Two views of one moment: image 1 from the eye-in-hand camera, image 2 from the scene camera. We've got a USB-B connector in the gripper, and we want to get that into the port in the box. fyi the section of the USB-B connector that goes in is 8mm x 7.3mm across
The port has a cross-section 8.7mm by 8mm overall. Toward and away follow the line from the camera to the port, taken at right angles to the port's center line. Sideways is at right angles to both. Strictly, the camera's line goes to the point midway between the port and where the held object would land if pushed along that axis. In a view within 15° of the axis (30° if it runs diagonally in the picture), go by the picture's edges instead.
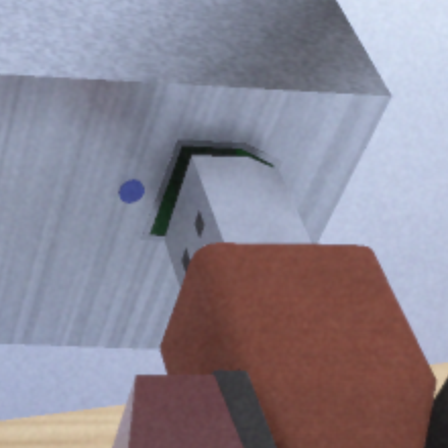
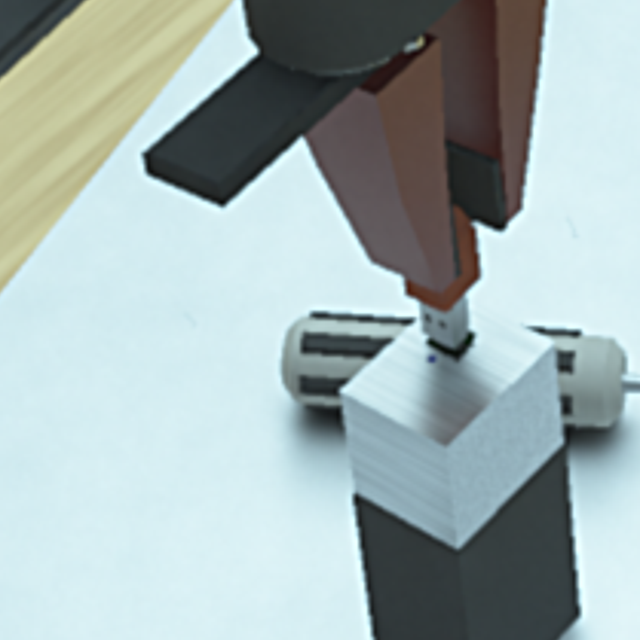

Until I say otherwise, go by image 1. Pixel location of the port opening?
(212, 194)
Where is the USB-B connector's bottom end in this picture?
(221, 197)
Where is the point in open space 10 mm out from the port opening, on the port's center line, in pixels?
(243, 275)
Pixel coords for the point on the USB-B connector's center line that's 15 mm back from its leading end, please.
(271, 326)
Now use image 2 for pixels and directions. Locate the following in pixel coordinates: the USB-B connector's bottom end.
(448, 331)
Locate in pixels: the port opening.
(452, 339)
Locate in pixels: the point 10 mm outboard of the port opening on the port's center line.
(448, 302)
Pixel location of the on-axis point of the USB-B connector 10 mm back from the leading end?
(444, 294)
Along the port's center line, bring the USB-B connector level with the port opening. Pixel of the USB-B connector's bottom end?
(449, 337)
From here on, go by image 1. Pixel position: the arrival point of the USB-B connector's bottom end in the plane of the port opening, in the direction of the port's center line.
(216, 184)
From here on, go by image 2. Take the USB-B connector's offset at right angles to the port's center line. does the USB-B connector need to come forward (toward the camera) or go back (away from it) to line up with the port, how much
forward, 0.6 mm
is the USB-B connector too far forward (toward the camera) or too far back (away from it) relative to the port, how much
too far back, 0.6 mm
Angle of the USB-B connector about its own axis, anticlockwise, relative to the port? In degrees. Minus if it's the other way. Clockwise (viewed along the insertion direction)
+2
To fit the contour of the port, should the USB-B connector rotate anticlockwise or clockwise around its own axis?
clockwise
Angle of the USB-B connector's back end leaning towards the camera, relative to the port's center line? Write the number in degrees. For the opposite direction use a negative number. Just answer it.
0
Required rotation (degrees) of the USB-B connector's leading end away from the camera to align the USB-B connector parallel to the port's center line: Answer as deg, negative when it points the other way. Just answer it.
0
